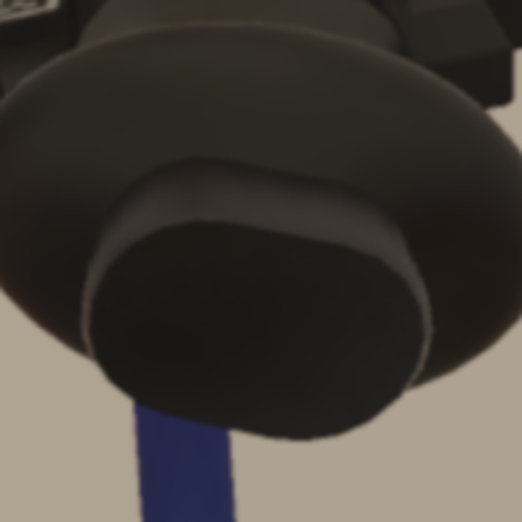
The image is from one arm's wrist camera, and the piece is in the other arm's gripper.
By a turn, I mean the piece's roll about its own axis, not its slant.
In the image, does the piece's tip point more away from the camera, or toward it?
Toward
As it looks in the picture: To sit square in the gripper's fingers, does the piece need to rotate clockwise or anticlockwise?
Anticlockwise
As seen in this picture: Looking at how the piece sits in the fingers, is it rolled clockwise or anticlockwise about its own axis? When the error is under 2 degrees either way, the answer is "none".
Clockwise
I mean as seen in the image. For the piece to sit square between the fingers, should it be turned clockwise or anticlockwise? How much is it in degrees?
23 degrees anticlockwise
